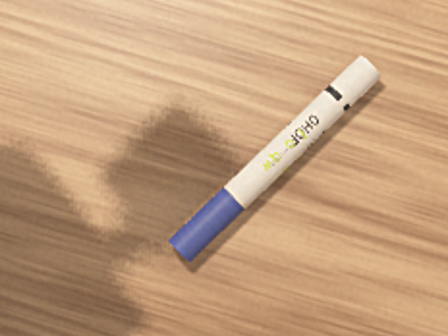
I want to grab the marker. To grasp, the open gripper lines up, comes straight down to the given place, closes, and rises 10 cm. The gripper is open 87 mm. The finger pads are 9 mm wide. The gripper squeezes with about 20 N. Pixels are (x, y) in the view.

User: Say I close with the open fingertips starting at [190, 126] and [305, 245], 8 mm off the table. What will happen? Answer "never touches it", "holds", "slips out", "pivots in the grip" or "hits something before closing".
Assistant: holds
